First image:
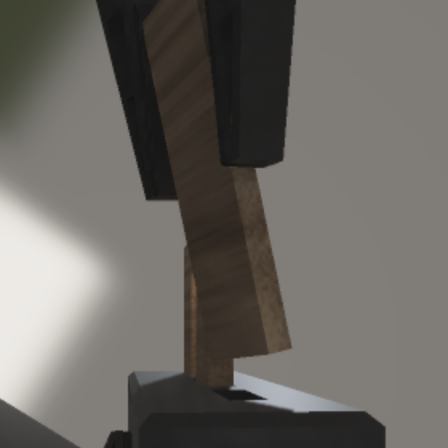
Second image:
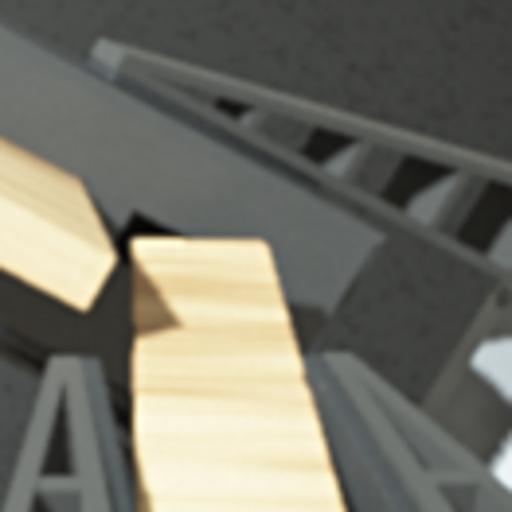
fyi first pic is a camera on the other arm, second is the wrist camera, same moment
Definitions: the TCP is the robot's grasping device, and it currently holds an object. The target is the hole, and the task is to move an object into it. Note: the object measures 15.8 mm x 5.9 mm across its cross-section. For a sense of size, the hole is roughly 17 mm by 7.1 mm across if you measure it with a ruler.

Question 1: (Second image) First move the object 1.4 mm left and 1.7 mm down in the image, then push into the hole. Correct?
No. Swing the object's tail end 7 degrees right and 9 degrees up in the image, pivoting on its tip. Twist it 29 degrees clockwise, as seen from its tail end. Then make that move, and guide it straight in.
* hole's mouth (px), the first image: (237, 394)
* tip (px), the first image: (249, 355)
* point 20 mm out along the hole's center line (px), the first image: (237, 290)
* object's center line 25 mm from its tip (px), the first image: (222, 226)
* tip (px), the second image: (198, 263)
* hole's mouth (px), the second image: (176, 262)
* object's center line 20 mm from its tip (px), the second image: (209, 338)
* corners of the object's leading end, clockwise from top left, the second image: (134, 240), (265, 243), (262, 287), (133, 283)
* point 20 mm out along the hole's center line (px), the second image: (205, 305)
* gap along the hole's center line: 7.5 mm
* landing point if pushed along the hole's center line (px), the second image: (187, 249)
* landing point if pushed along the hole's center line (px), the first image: (249, 394)

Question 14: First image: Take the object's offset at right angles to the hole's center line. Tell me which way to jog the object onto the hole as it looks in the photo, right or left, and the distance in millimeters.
Left, 2.2 millimeters
